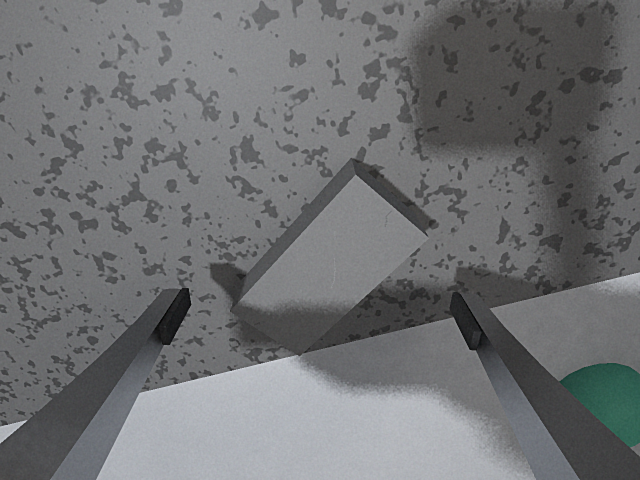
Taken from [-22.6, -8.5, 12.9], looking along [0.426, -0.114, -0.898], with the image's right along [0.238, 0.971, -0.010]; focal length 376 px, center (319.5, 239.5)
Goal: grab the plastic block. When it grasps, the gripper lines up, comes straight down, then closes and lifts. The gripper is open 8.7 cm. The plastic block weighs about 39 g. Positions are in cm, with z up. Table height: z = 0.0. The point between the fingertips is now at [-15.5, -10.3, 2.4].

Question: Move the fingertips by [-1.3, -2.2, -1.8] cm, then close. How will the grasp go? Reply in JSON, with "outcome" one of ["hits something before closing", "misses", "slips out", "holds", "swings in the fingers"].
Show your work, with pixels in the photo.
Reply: Open fingertips: [137, 250] and [372, 254]
Their height above the table: 0.6 cm
Way in: a finger hits the plastic block at [383, 265].
Answer: {"outcome": "hits something before closing"}

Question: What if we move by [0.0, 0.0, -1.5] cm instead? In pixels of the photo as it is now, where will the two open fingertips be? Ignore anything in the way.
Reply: [203, 272] and [438, 276]

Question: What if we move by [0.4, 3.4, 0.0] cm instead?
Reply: [290, 285] and [554, 290]

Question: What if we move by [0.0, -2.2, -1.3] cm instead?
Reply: [147, 286] and [381, 290]

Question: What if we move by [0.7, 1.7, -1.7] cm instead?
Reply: [254, 276] and [484, 280]
